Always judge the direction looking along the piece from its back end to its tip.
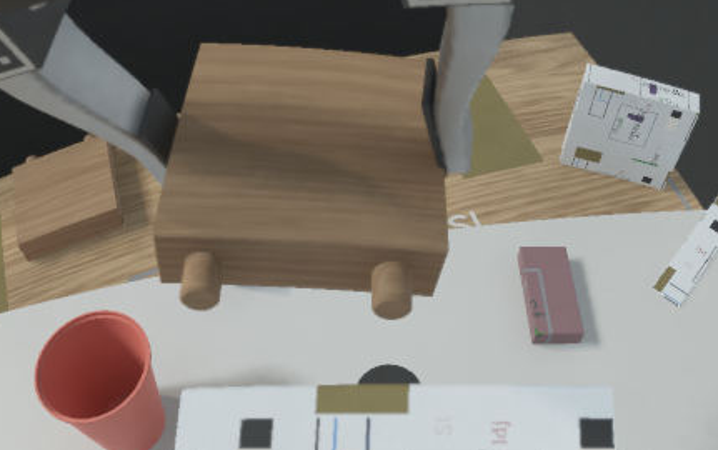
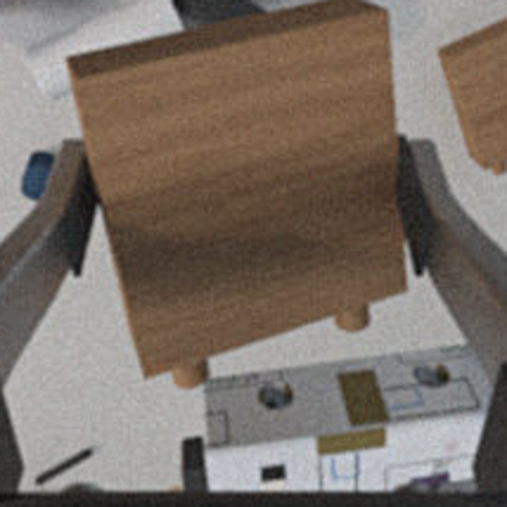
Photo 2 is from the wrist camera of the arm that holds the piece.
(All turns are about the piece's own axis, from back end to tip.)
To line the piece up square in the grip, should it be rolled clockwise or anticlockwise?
Clockwise
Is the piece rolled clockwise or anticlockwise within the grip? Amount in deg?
Anticlockwise, 19°
